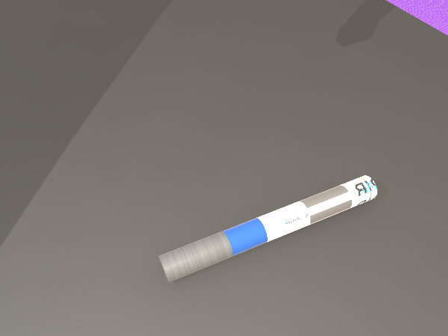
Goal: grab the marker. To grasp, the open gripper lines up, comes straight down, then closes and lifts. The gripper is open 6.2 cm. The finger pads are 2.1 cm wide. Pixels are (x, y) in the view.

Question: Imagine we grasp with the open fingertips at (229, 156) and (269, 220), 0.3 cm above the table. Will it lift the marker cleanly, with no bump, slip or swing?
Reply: No.
